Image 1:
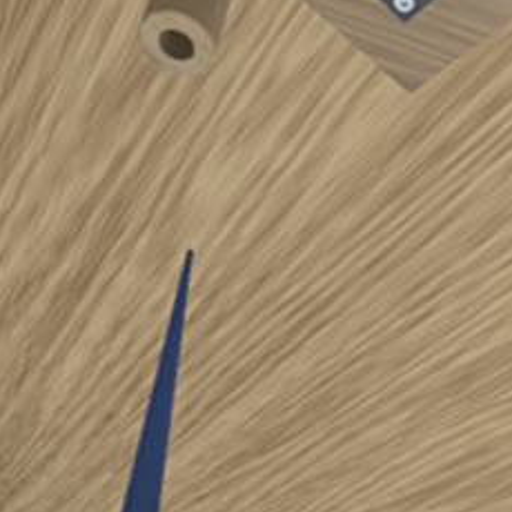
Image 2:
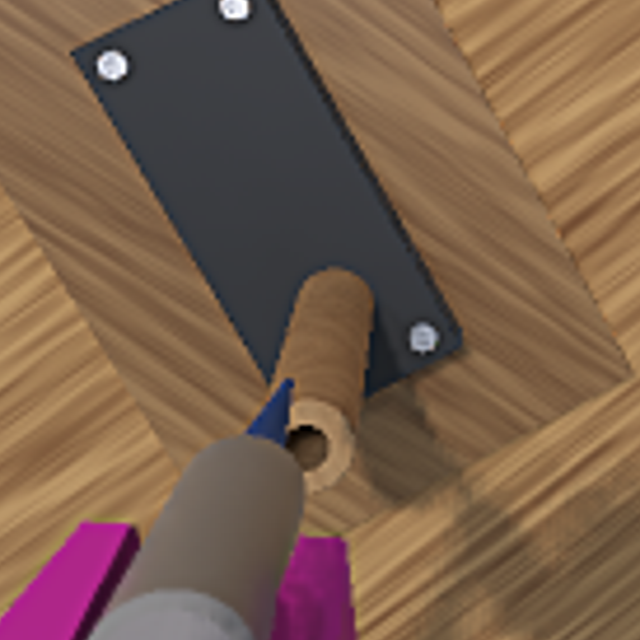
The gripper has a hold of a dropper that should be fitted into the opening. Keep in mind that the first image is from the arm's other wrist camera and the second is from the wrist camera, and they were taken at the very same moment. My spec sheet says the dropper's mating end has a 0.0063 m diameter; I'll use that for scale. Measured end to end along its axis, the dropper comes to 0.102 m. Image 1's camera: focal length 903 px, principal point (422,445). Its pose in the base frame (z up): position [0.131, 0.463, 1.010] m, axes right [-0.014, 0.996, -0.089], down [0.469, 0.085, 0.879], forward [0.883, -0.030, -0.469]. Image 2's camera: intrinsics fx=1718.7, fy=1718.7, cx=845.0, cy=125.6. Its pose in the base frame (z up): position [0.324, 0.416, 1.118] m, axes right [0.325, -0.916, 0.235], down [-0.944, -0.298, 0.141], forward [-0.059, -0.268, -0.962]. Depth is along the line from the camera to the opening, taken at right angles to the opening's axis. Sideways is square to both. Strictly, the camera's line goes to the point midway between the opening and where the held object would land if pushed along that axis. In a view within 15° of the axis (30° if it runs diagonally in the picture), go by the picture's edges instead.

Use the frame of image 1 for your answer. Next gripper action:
Swing the dropper's back end 4° to the left and 4° nearer to the camera, pivoting on its tip. Move the dropper 12.2 mm to the left and 14.4 mm nearer to the camera. Then guide it straight in.
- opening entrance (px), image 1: (176,45)
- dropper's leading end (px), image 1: (190,250)
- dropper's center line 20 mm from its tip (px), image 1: (171,347)
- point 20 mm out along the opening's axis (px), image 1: (151,123)
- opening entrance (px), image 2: (305,448)
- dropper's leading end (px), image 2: (288,382)
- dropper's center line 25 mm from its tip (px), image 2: (270,426)
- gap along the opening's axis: 31.9 mm
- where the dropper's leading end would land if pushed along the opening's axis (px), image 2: (306,317)
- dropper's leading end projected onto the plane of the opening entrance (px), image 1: (224,125)
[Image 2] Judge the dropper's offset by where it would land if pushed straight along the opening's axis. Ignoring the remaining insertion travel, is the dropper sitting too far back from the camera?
No.
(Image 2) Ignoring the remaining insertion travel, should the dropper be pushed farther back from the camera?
Yes.
